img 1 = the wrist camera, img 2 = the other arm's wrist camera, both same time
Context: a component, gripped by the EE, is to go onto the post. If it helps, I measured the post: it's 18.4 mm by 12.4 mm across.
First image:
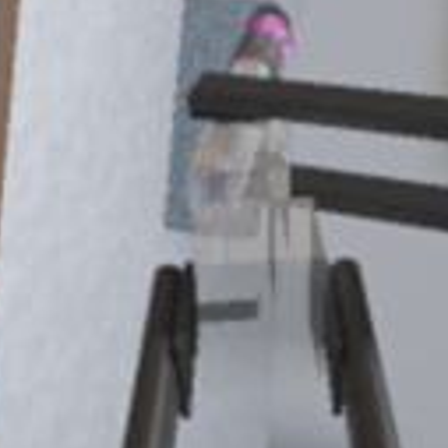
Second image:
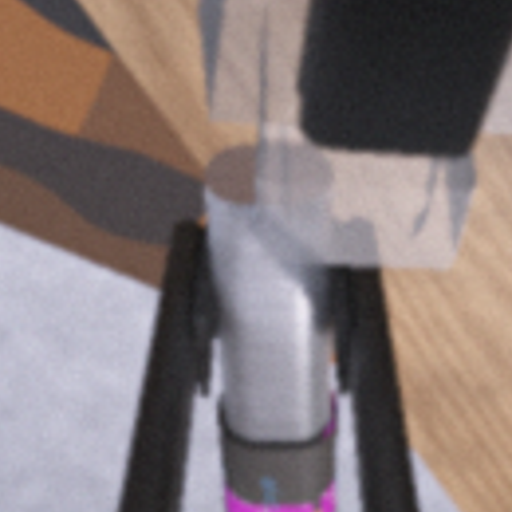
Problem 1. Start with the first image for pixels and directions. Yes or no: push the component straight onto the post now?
No. Tilt the component's rear end 15 deg left and 6 deg farther from the camera, pivoting on its leading end. Twist it 3 deg counterclockwise, as seen from its rear end. Move the component 4.2 mm left and 13.5 mm farther from the camera. Then slide it straight on.
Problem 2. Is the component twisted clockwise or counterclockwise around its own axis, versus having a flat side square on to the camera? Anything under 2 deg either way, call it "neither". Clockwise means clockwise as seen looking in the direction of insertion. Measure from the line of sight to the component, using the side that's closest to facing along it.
Clockwise
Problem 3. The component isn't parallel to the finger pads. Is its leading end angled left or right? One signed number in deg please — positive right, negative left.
-5
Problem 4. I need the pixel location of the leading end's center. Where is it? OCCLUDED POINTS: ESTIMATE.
(240, 166)
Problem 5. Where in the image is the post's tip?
(212, 194)
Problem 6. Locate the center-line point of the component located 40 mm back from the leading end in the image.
(257, 298)
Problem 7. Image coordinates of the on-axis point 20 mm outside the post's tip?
(191, 253)
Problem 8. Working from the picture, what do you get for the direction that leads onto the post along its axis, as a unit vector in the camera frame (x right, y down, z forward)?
[0.21, -0.47, 0.86]
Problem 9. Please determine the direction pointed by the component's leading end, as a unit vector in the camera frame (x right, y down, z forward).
[-0.06, -0.44, 0.89]
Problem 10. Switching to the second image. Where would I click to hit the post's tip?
(268, 172)
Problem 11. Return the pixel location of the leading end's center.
(354, 200)
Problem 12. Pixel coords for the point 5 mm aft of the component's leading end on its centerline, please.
(356, 179)
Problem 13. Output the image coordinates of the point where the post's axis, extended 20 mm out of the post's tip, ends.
(264, 54)
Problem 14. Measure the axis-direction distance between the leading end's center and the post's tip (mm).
2.8 mm
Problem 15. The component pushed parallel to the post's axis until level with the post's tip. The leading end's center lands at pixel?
(354, 216)
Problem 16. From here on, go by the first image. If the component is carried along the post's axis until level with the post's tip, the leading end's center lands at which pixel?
(242, 159)
